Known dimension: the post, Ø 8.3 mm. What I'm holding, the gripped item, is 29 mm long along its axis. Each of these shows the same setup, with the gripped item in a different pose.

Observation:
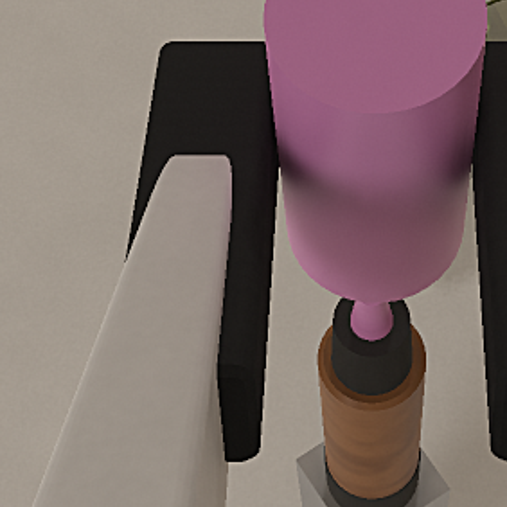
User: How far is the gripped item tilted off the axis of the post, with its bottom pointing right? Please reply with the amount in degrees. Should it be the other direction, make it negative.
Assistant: 0
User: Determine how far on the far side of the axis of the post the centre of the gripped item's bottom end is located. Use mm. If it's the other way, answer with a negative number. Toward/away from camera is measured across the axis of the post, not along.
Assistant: -5.3

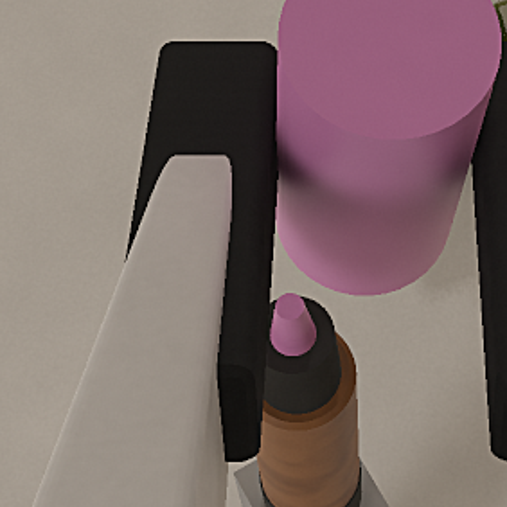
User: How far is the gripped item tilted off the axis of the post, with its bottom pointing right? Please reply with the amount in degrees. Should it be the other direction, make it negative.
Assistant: -3
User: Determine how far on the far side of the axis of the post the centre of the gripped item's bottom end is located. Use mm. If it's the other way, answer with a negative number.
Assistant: 0.2

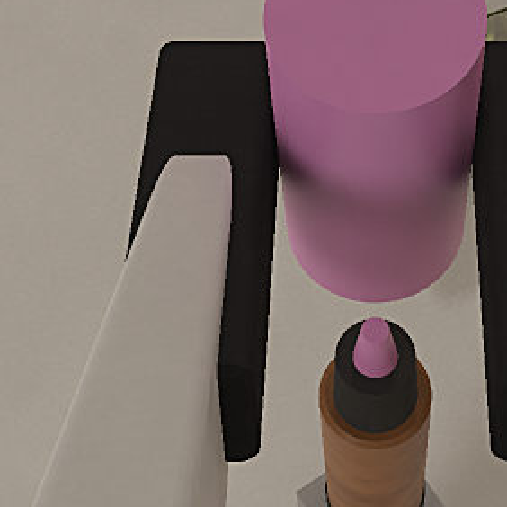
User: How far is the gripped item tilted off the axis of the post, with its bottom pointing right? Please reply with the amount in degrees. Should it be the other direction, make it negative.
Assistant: 0
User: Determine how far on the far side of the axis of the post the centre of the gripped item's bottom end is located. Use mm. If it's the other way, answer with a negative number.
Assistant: 0.0

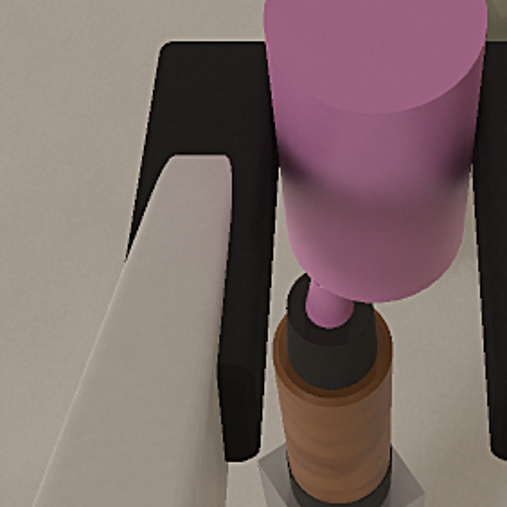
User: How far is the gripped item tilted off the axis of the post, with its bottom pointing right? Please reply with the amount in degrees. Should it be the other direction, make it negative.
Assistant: 0
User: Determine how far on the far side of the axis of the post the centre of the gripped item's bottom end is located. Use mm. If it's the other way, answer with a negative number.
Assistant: -0.5

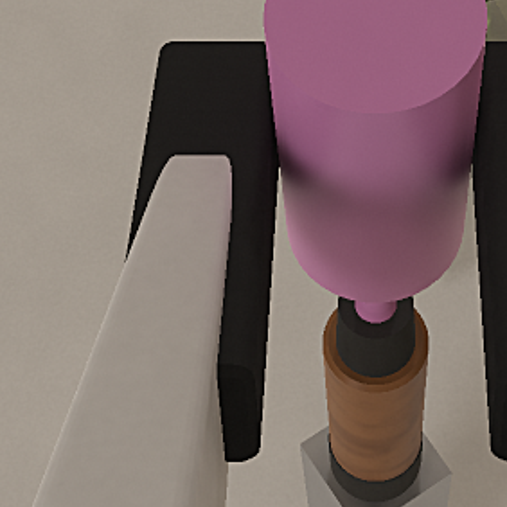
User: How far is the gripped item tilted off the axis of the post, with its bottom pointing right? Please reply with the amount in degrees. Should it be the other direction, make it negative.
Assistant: 0
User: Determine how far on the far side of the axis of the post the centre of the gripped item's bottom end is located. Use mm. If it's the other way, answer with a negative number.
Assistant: -8.1

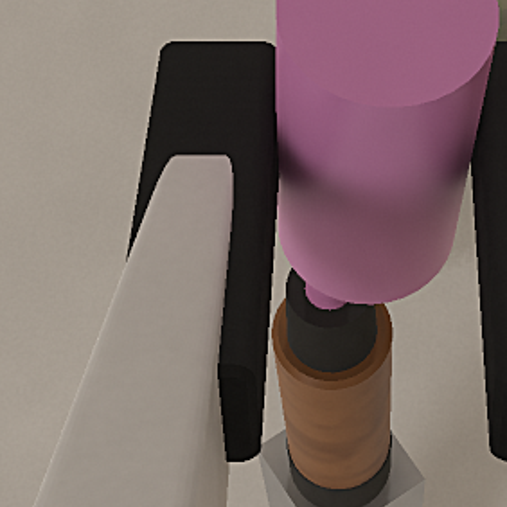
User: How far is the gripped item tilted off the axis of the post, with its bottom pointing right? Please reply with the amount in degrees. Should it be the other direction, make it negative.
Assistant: -3
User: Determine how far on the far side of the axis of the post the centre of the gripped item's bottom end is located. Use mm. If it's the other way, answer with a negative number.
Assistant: -2.1
